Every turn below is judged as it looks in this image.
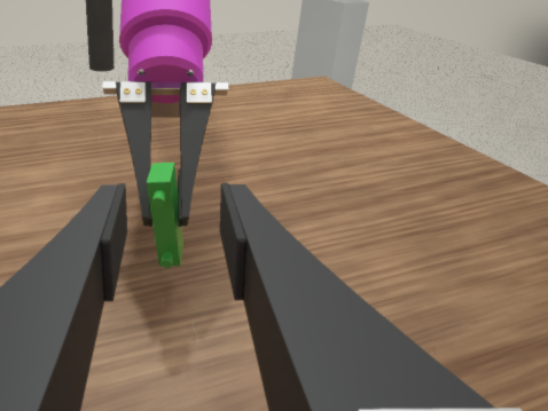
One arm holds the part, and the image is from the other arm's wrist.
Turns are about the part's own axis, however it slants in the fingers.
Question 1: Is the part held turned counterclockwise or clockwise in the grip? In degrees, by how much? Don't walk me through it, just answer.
Counterclockwise, 7 deg
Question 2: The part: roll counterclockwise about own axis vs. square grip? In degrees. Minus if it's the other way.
7
